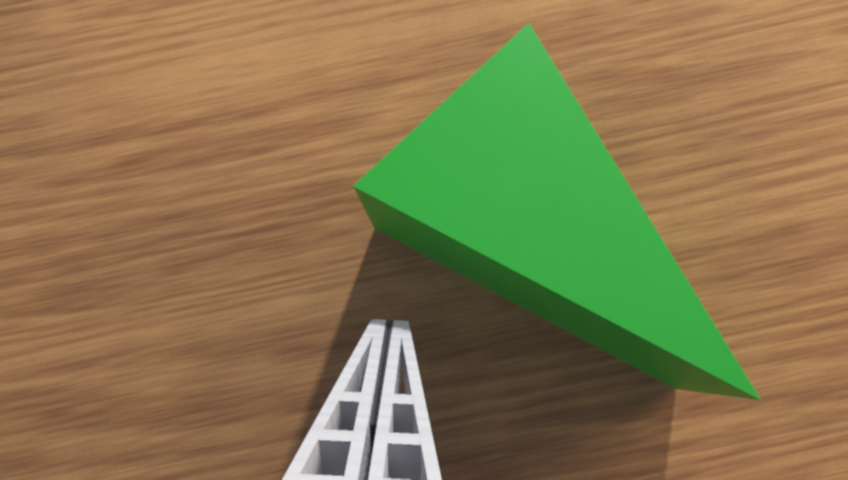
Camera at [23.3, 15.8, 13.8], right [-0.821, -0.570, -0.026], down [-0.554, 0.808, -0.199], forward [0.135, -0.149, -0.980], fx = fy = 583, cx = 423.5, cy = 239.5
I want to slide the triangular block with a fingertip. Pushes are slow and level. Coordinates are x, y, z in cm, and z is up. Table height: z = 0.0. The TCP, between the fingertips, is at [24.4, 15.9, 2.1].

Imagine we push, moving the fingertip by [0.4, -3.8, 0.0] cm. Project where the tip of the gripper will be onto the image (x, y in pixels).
[480, 170]

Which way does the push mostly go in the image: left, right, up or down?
up

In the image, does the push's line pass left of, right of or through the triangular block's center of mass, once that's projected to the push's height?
Left of it

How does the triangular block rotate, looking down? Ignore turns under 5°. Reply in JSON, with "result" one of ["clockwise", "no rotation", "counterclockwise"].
{"result": "clockwise"}
